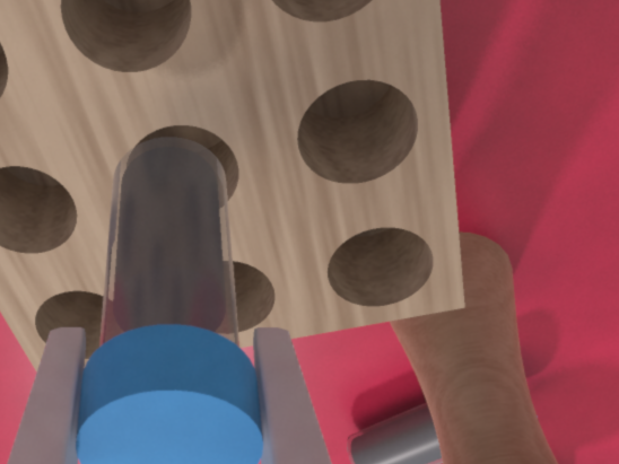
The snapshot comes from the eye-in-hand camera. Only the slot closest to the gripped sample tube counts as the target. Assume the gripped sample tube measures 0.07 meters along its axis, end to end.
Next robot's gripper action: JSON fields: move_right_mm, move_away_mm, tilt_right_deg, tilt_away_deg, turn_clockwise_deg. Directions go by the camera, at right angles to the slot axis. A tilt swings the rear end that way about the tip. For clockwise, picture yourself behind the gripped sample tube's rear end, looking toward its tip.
{"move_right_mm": 2.8, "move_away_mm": 11.6, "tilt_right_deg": -2, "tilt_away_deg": -1, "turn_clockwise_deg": 0}

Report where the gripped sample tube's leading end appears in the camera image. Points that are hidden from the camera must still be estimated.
[169, 182]

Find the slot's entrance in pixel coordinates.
[182, 174]

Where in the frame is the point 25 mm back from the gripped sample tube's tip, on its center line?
[169, 260]

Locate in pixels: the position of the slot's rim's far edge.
[179, 220]

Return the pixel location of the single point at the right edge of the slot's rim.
[238, 178]

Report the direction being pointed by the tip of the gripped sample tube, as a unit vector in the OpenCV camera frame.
[0.00, -0.71, 0.71]

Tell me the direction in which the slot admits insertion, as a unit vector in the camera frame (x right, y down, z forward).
[0.04, -0.69, 0.72]

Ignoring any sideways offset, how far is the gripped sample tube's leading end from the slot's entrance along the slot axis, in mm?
20.3 mm

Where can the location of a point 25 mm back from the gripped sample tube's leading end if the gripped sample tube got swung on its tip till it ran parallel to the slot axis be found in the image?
[164, 257]

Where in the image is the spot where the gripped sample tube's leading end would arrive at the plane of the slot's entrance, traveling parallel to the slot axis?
[172, 132]
